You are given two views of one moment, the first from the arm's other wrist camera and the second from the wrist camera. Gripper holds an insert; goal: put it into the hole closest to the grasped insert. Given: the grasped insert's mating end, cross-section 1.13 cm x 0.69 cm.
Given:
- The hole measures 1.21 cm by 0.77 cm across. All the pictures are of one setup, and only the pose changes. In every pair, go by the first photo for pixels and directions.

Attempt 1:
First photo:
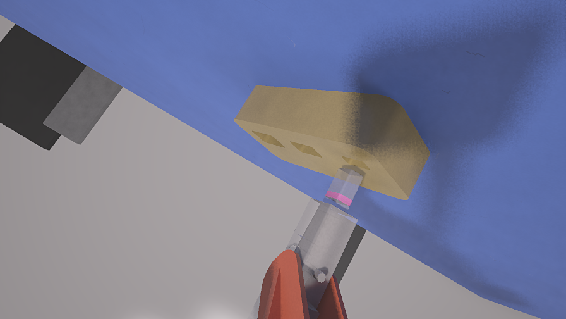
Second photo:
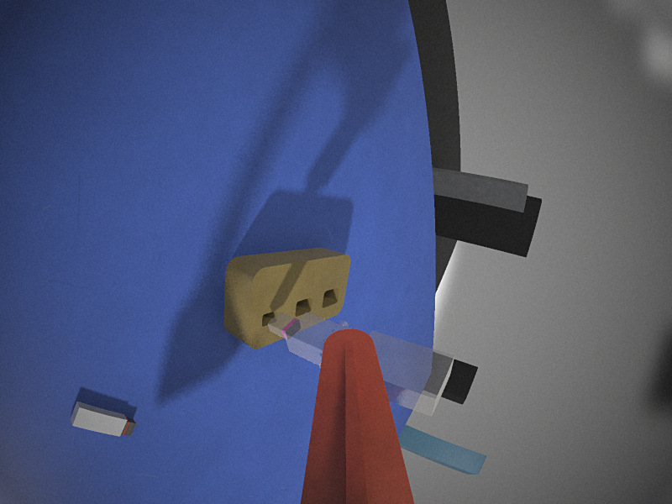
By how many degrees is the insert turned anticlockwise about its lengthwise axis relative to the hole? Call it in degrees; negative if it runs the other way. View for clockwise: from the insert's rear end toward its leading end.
+22.4
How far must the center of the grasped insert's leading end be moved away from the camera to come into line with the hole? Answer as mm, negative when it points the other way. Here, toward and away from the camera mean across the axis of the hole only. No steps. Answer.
+0.2
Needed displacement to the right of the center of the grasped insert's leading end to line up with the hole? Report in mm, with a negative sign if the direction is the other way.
-0.1
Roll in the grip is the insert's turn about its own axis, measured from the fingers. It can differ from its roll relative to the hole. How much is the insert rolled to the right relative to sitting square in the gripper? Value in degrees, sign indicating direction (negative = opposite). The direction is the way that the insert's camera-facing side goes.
0.0
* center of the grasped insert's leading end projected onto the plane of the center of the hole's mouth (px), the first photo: (355, 162)

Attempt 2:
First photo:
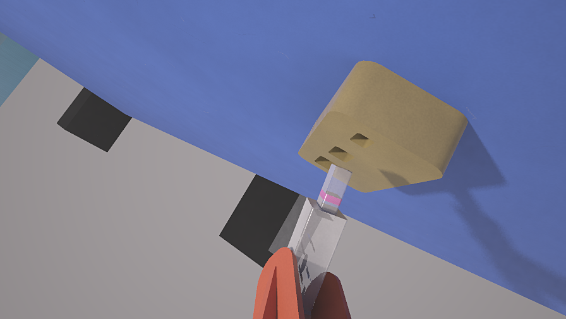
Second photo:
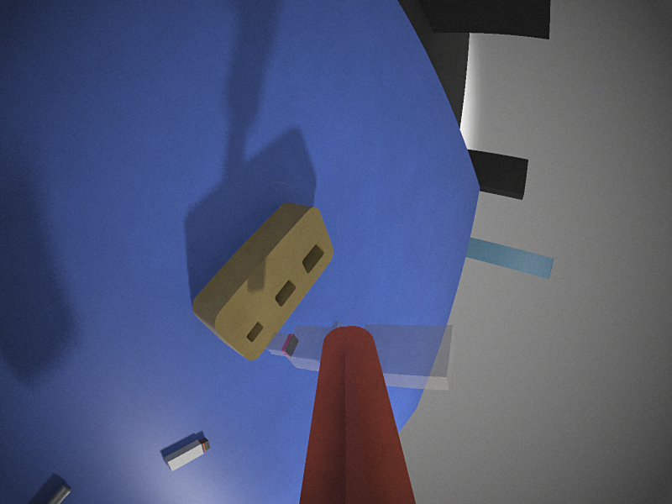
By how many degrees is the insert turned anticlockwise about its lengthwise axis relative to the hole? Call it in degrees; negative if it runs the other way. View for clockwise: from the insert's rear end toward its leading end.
-3.4
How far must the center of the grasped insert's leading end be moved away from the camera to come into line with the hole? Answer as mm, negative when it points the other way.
+0.2
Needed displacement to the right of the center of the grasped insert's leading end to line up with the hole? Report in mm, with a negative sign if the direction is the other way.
+1.8
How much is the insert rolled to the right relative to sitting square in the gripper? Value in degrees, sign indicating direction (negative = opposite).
-13.7
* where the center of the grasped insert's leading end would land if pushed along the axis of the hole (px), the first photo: (357, 138)

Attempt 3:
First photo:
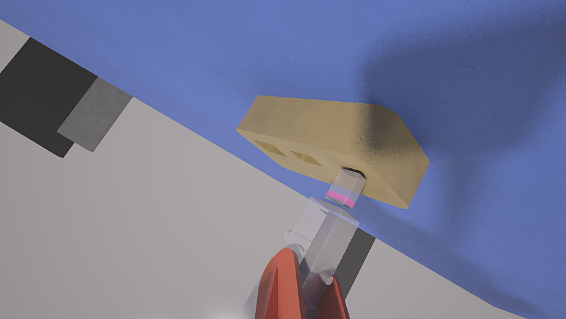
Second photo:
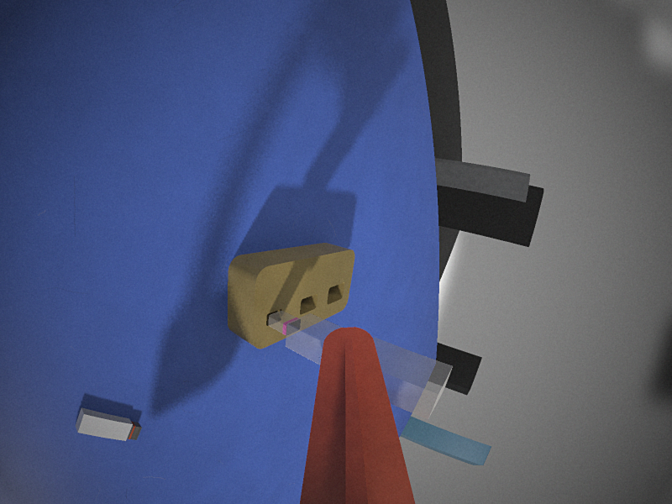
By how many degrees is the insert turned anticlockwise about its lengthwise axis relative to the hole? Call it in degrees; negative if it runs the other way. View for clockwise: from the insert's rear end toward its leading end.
0.0
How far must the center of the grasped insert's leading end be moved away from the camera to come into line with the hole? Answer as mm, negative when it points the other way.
0.0
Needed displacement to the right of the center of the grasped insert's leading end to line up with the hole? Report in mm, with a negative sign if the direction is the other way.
0.0
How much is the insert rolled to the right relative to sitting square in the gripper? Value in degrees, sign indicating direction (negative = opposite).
+20.4
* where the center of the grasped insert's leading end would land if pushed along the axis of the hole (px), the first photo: (354, 172)

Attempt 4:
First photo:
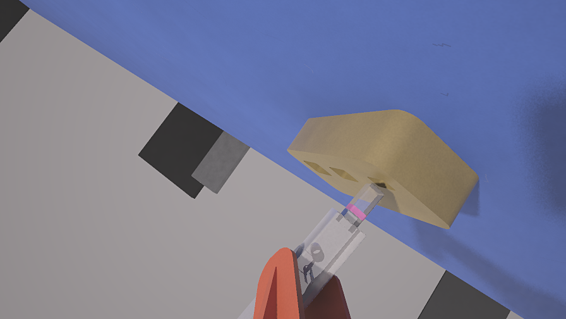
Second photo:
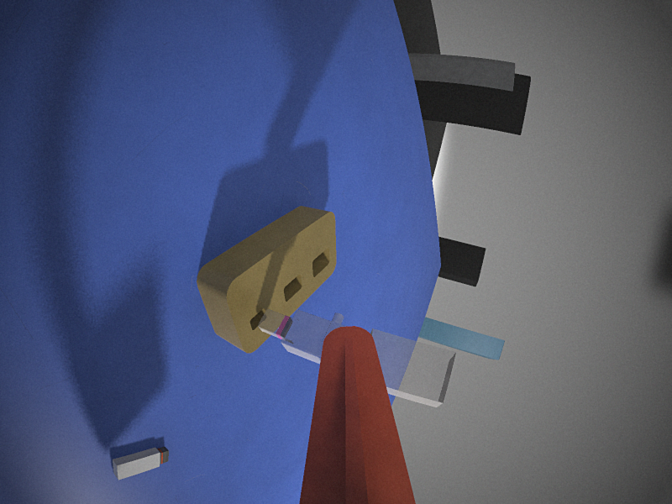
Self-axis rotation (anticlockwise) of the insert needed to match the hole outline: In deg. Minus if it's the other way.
-20.6
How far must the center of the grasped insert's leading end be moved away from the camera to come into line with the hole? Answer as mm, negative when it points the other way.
-1.2
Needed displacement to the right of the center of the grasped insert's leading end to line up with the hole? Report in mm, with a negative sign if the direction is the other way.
+0.8
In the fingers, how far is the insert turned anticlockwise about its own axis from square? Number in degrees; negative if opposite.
+21.3
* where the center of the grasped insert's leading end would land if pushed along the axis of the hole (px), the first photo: (378, 183)

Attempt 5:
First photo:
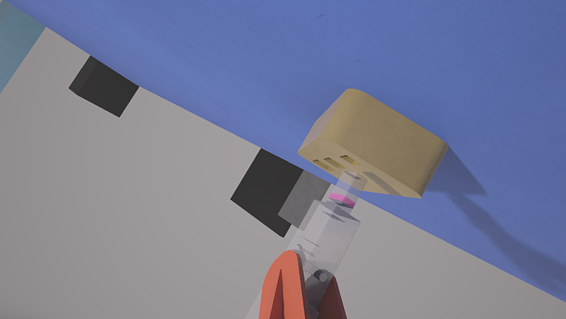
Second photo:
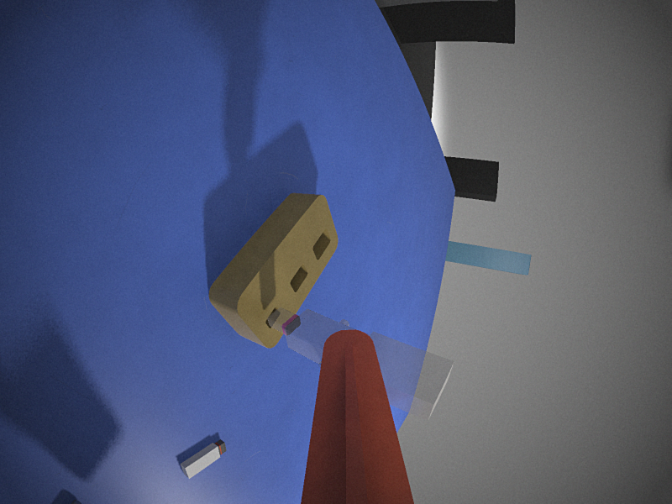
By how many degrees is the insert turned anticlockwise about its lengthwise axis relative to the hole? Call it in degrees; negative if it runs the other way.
-16.9
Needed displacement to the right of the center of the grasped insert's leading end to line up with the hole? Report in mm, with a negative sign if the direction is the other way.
-5.1
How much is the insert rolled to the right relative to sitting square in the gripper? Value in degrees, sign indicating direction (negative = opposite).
0.0
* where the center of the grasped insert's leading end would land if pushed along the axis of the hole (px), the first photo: (360, 166)

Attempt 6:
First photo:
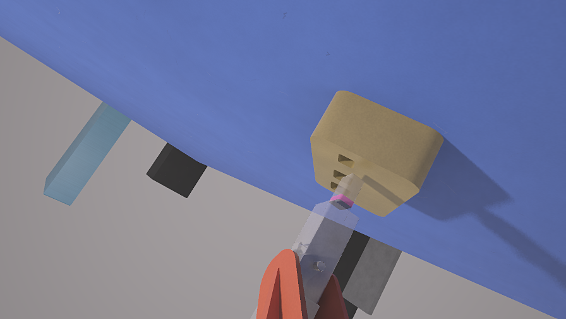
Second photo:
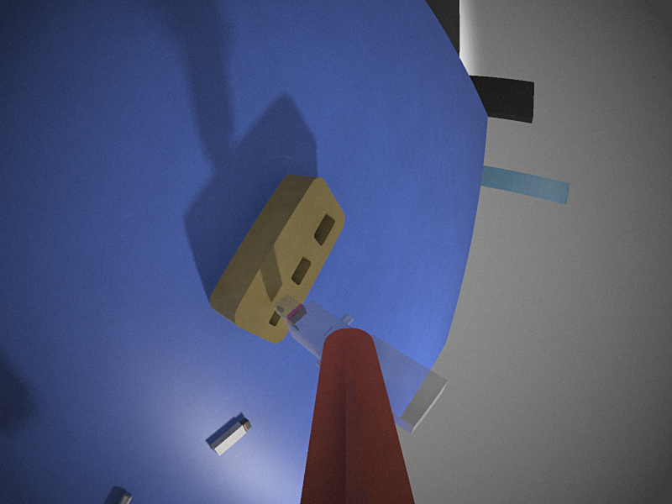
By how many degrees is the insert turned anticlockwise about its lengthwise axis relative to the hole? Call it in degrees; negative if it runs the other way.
-21.1
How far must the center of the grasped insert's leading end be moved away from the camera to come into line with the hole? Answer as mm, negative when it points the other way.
-7.2
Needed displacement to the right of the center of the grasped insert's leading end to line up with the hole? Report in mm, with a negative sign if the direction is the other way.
-6.5
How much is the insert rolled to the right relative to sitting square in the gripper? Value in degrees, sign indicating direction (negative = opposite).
-11.5
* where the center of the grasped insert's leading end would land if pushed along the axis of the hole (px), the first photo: (357, 172)
